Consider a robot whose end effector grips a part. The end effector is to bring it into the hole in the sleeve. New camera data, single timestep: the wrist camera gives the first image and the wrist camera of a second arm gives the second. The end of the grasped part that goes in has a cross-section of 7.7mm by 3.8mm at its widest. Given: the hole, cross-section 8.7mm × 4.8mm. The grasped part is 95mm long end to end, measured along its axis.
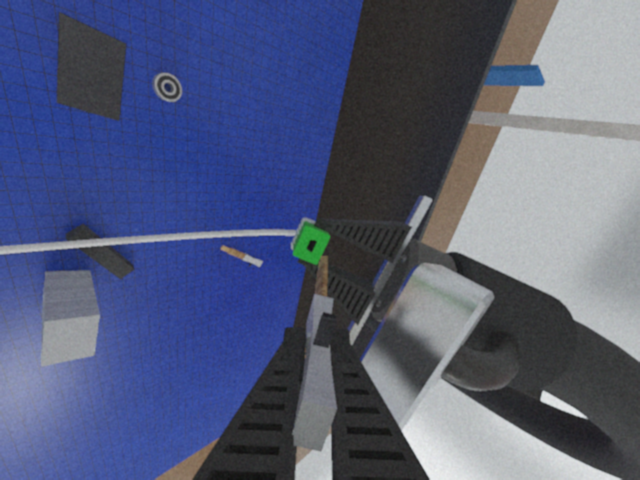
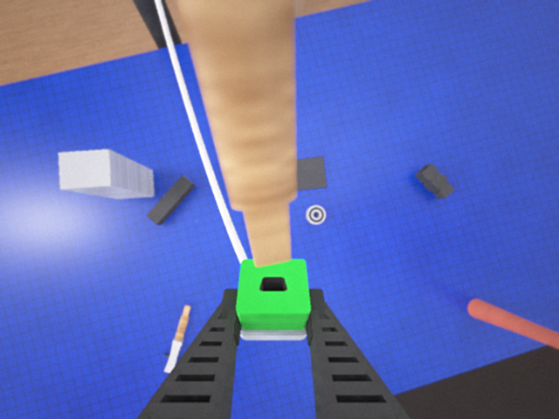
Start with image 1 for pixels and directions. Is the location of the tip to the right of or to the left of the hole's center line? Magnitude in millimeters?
4 mm right

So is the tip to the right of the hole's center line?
Yes

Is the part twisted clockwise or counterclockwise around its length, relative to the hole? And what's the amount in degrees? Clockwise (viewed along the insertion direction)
11 degrees counterclockwise

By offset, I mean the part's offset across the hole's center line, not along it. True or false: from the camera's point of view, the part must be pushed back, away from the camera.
False
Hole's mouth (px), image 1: (311, 245)
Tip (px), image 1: (322, 261)
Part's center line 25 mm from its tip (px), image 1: (321, 280)
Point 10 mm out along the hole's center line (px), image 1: (312, 250)
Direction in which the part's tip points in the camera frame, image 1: [0.06, -0.30, 0.95]
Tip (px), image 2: (272, 257)
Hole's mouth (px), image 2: (273, 283)
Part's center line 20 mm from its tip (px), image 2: (261, 178)
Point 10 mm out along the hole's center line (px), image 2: (273, 268)
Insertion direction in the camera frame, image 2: [0.00, 0.67, 0.74]
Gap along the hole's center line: 24 mm
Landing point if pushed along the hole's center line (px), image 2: (272, 300)
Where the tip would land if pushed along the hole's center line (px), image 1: (318, 249)
